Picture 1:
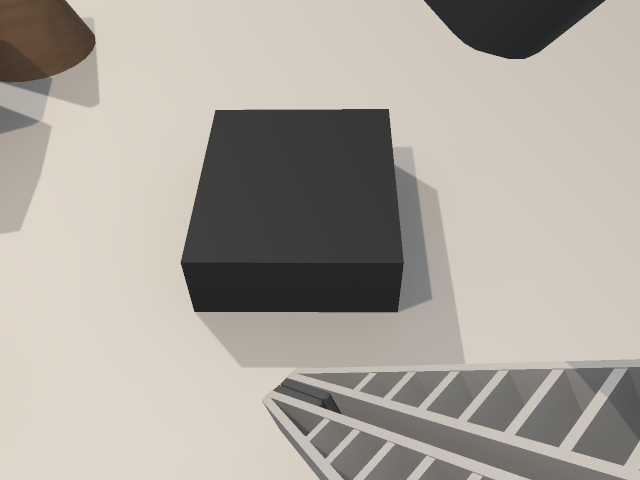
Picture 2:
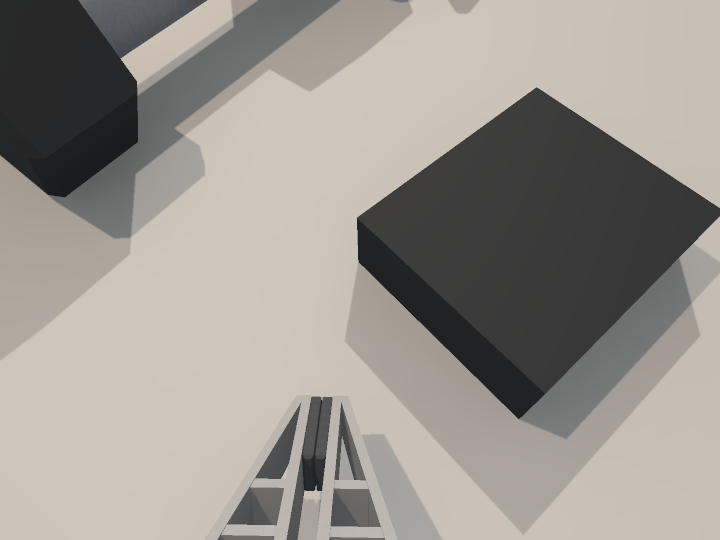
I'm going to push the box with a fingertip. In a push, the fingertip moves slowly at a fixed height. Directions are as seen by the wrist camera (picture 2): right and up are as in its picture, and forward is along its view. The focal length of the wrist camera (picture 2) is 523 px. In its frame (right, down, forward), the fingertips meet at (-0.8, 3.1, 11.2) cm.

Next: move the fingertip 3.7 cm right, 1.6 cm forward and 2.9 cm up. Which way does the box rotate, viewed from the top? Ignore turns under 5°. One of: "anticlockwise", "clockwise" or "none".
none

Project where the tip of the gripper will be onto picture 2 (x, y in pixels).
(479, 277)
